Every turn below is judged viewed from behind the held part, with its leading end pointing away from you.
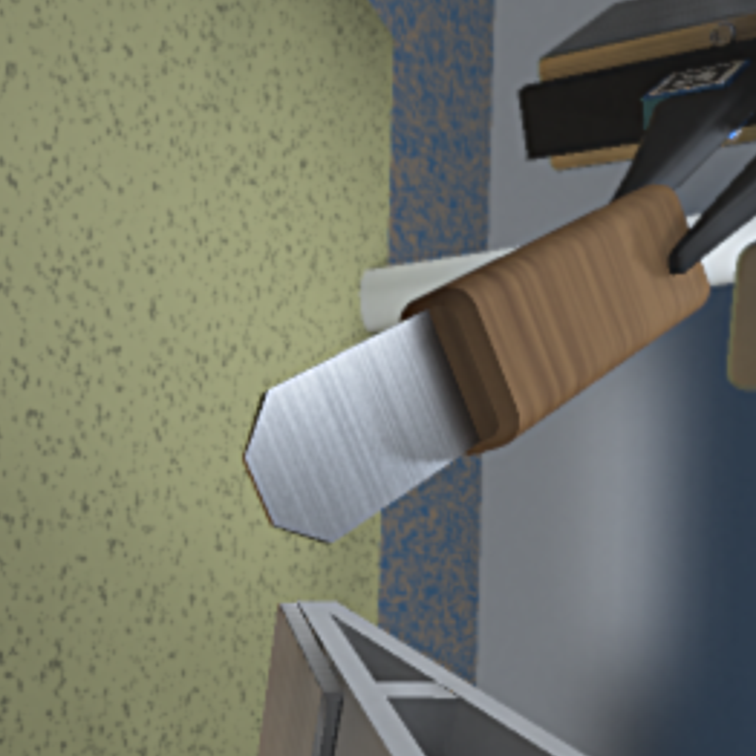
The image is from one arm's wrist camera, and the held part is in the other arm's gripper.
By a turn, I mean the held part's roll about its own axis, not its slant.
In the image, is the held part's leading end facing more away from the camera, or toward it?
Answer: Toward
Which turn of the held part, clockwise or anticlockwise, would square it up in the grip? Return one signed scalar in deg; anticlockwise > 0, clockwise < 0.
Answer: +18
